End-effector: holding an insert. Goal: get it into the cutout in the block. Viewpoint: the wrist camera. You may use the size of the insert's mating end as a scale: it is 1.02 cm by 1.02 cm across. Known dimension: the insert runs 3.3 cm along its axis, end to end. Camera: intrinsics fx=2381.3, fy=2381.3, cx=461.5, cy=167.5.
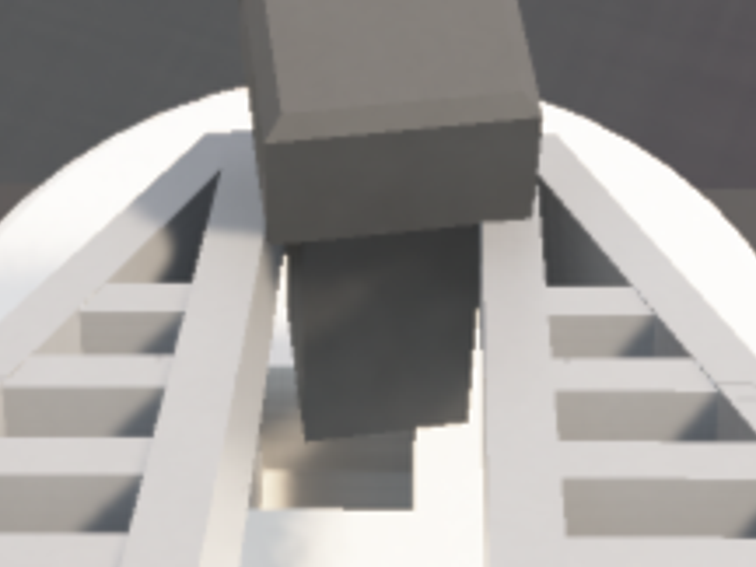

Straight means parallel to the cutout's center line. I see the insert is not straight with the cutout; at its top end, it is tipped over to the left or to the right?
It is tipped to the right.
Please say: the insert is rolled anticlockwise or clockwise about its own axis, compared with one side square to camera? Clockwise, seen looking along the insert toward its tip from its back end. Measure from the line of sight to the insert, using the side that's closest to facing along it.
anticlockwise
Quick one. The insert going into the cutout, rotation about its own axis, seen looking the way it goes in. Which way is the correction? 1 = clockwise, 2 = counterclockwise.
1
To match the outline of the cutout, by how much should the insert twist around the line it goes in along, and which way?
Clockwise, 9°.
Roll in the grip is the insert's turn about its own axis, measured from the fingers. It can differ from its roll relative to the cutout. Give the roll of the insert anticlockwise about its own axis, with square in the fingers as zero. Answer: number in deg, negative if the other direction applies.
9
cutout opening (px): x=331, y=436
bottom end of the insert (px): x=375, y=364
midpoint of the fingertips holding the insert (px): x=382, y=185
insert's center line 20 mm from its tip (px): x=381, y=168
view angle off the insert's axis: 33°
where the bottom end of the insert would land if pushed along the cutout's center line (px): x=378, y=434
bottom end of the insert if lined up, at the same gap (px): x=326, y=366
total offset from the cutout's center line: 3.1 mm
